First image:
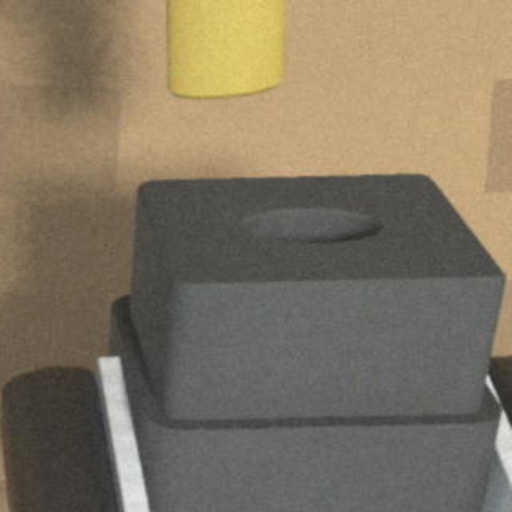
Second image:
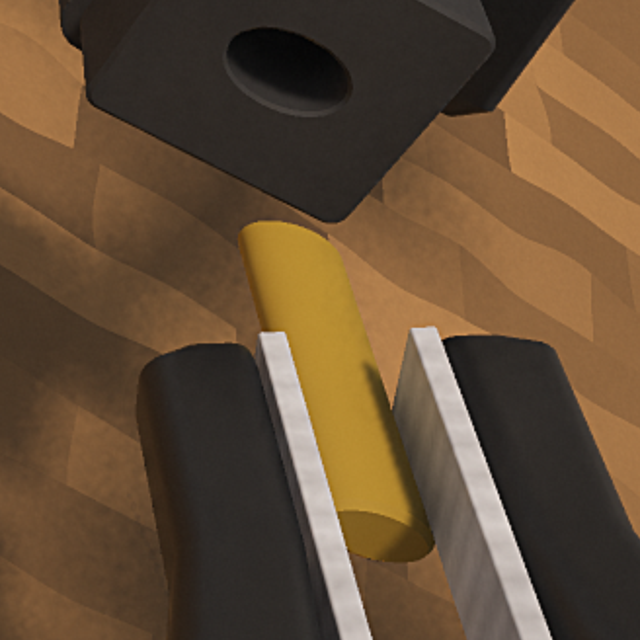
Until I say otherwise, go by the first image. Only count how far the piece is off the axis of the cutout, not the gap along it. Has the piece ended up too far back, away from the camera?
Yes

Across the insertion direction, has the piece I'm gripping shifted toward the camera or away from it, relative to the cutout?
It has shifted away from the camera.

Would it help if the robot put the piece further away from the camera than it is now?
No

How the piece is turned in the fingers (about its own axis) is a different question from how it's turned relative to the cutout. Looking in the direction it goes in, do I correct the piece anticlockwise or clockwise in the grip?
anticlockwise

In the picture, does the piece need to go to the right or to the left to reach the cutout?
It needs to go to the right.

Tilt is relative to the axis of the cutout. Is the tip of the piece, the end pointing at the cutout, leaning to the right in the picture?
Yes

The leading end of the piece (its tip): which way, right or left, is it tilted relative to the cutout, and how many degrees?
Right, 4°
